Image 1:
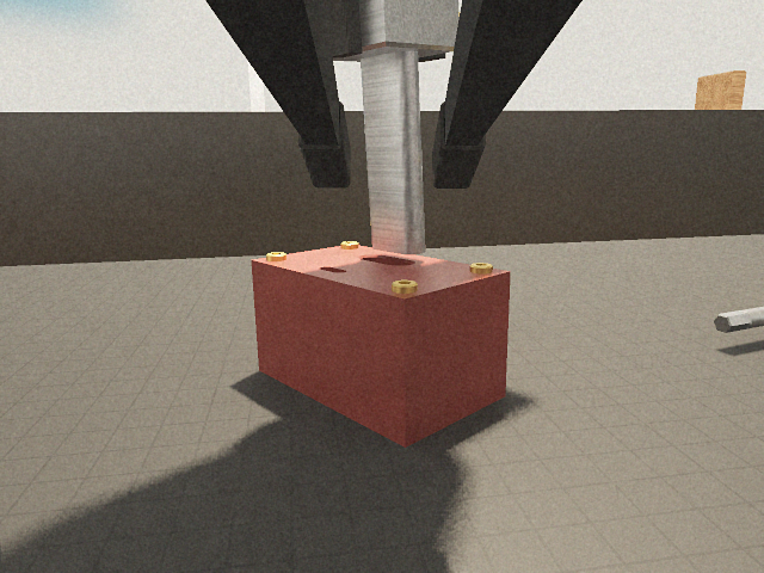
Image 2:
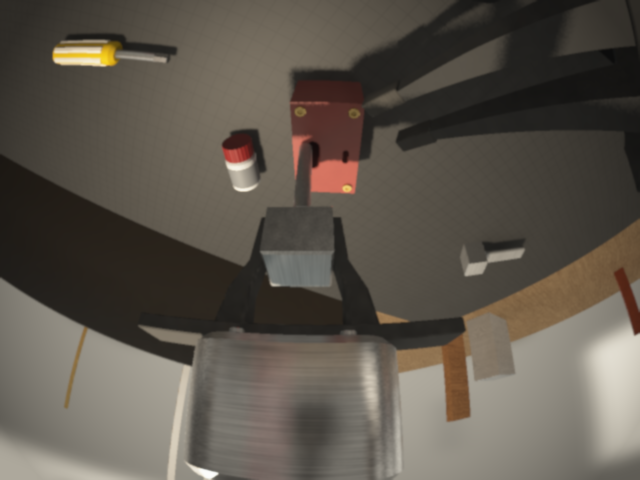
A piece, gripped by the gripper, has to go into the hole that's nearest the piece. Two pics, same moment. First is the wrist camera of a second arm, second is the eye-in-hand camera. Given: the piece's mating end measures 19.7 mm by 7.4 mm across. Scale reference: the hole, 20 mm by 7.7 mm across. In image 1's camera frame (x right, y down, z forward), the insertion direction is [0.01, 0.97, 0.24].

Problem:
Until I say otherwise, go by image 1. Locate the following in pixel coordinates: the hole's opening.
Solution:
[385, 259]
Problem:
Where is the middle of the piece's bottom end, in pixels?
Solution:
[398, 249]
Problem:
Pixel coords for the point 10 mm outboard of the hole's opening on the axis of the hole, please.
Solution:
[385, 226]
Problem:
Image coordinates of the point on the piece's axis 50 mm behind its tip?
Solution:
[389, 72]
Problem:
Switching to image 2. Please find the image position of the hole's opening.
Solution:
[312, 155]
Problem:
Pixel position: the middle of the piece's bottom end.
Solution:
[305, 156]
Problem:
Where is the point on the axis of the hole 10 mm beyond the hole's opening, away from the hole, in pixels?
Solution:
[311, 165]
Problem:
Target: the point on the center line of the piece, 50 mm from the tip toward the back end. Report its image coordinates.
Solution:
[301, 218]
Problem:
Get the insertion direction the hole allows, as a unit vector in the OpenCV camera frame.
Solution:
[0.06, -0.80, 0.60]
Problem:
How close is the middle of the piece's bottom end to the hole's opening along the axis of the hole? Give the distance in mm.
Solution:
2.7 mm
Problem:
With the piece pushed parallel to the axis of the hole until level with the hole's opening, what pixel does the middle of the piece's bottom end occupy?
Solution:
[306, 153]
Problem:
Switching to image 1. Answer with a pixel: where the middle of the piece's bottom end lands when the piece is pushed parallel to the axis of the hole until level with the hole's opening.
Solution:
[398, 258]
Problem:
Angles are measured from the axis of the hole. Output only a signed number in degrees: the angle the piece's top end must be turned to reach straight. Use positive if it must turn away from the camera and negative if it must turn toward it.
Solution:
2.3
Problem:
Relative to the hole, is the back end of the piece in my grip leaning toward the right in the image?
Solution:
No
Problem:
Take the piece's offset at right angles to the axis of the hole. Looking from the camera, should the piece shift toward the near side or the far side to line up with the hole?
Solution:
Near side
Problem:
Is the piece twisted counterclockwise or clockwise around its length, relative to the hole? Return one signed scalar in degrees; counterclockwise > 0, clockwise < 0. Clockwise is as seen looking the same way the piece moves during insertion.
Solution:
0.0
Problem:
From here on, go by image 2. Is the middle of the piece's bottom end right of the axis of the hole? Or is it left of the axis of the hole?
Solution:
Left
